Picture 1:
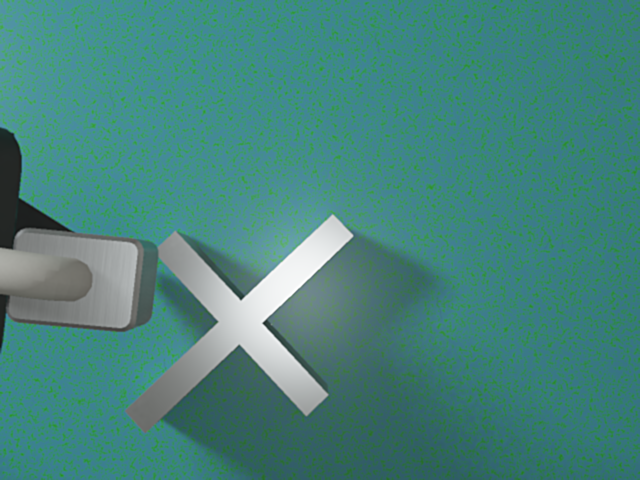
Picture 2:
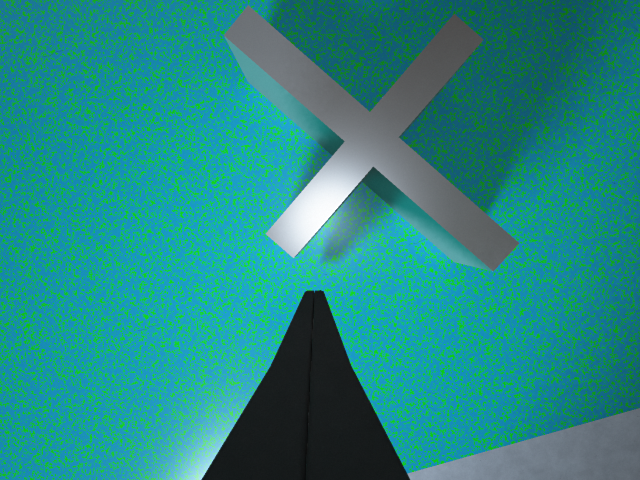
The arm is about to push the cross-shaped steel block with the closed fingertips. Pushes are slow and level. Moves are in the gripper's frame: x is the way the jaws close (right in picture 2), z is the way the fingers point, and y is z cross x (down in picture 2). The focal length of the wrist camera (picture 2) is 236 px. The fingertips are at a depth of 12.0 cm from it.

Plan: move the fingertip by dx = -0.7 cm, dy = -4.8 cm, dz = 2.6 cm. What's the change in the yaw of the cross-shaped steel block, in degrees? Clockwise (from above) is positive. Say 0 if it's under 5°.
21

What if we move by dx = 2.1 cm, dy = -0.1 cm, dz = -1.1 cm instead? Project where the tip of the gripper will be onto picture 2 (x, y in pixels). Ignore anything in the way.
(358, 307)

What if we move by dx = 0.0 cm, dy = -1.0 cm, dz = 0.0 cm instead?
(313, 277)
